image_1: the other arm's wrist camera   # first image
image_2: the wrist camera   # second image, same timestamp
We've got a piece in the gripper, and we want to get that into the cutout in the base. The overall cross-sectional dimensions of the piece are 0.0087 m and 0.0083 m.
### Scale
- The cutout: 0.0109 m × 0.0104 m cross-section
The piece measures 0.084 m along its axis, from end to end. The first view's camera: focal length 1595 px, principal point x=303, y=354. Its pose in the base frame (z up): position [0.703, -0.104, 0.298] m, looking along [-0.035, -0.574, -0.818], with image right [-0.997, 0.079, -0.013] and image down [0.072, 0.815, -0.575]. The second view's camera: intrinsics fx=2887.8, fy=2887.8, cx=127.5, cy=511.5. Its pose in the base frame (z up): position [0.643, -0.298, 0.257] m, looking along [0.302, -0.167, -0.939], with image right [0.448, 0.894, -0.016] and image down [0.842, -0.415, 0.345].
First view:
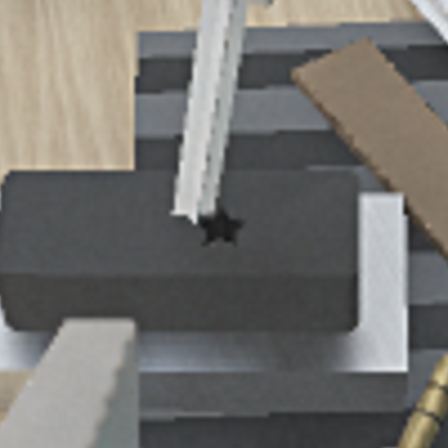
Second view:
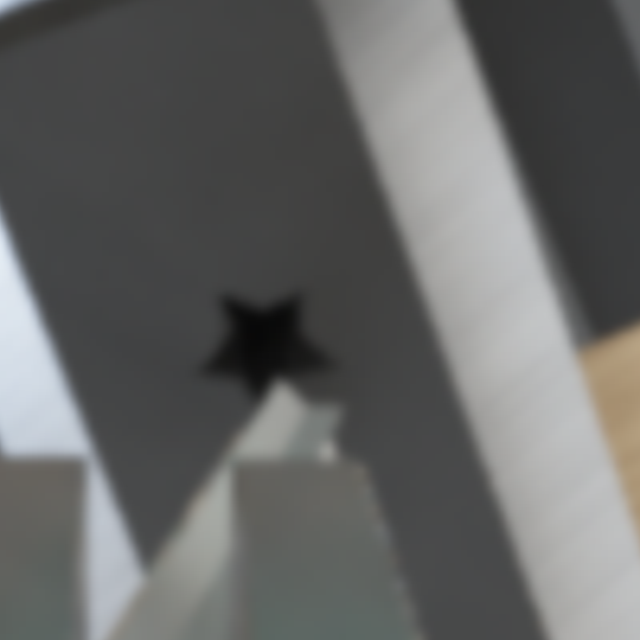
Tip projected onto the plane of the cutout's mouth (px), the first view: x=194, y=228
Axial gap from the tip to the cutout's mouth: 6.6 mm
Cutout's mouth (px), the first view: x=221, y=227
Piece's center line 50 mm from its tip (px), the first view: x=221, y=17

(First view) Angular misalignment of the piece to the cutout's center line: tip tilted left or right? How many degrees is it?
Left, 10 degrees

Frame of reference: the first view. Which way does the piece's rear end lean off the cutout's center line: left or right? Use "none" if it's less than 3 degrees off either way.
Right
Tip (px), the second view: x=296, y=436
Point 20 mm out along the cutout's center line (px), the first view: x=215, y=163

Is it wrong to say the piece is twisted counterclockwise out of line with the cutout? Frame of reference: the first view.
Yes

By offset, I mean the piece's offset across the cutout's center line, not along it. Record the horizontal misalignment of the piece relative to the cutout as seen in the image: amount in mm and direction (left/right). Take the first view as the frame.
5.7 mm left

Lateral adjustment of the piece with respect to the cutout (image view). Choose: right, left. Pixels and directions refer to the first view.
Right
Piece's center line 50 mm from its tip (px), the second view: x=211, y=593
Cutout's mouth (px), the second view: x=264, y=348
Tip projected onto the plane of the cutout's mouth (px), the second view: x=293, y=410

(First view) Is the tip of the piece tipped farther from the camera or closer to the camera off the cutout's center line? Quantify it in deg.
Closer, 4 degrees
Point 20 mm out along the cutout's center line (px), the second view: x=272, y=427
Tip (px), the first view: x=192, y=207
